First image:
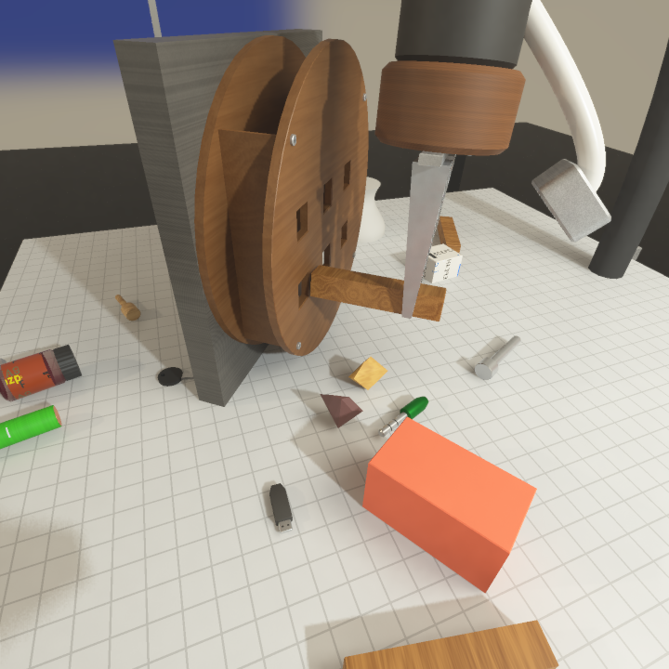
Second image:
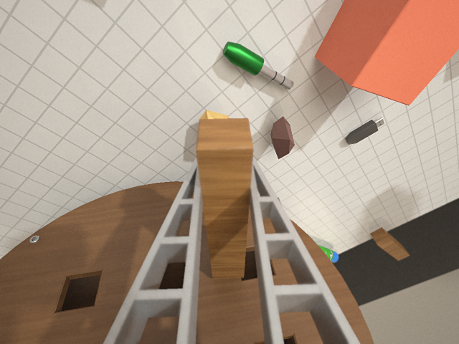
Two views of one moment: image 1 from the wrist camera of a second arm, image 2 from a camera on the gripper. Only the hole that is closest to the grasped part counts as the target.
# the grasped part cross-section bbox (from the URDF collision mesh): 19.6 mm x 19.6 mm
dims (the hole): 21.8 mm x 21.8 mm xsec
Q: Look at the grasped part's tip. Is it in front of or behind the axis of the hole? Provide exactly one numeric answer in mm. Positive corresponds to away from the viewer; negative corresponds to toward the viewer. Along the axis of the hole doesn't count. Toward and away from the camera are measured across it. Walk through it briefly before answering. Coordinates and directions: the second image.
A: The second image: leading end at (227, 263), hole at (254, 261)
The first image: leading end at (314, 280), hole at (304, 290)
Let g be the gap along the axis, d the offset away from the second image's camera, and s the offset to the right in the second image
s ≈ -17.4 mm
In the second image it looks -4.6 mm out along the axis: 0.46 g + 0.88 d + 0.1 s = -4.6
In the first image it looks 6.4 mm out along the axis: 0.95 g + 0.1 d - 0.29 s = 6.4
Solving: g = 1.9 mm, d = -4.2 mm
So: -4.2

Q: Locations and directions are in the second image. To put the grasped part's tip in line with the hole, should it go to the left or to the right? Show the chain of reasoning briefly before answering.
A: Leading end at (227, 263), hole at (254, 261)
Gap along the axis ≈ 1.9 mm
Pushed straight in, it lands at (227, 265)
Its miss has a component of 26.1 px to the left
Scale that way ≈ 1.5 px/mm
Offset = 26.1 / 1.5 = 17.4 mm
So: Right

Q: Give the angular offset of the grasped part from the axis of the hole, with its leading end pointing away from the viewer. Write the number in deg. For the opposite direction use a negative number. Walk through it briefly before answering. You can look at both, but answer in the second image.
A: If it were straight, the grasped part would be seen about 26° from end-on
It's seen about 26° from end-on
Its back end leans 26 - 26 = 0°
So: 0

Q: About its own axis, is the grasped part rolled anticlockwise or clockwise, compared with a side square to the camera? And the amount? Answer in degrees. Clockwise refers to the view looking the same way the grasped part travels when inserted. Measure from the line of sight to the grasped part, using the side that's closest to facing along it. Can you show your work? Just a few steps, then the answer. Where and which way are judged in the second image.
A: Across its leading end, its midline runs from (213, 264) to (241, 263)
Square to the camera, that would run from (213, 264) to (241, 263)
So it's rolled about 0°
So: 0 degrees

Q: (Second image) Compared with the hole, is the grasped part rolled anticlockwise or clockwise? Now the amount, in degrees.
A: 8 degrees clockwise
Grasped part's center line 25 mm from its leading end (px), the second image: (227, 243)
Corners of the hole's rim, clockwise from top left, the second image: (235, 249), (265, 244), (274, 274), (241, 279)
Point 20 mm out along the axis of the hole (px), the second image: (256, 245)
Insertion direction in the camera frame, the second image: [0.01, 0.72, 0.69]
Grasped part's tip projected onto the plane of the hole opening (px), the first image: (311, 279)
